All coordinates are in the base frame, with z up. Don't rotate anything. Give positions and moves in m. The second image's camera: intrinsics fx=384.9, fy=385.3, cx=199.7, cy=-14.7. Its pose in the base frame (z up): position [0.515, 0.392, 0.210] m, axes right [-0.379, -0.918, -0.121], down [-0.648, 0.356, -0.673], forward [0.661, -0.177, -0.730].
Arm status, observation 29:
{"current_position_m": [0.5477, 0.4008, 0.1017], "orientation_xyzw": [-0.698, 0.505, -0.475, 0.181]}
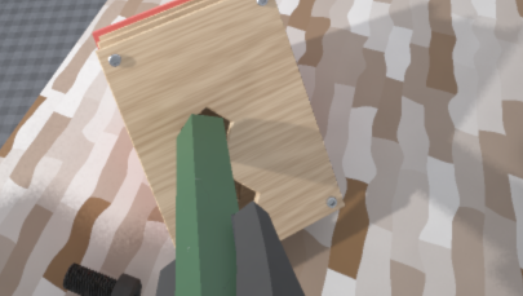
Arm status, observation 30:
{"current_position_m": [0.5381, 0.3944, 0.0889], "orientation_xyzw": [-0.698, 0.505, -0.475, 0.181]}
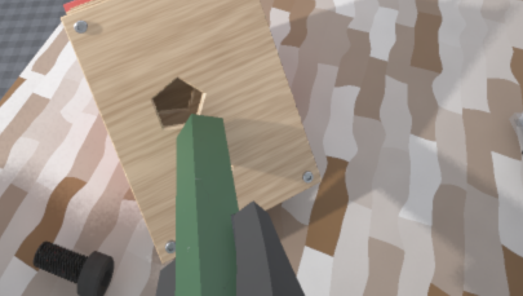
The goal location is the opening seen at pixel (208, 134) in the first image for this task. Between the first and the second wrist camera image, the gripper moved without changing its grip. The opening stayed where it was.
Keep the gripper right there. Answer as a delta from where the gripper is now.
[0.0000, 0.0000, 0.0000]

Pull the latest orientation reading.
[-0.698, 0.505, -0.475, 0.181]
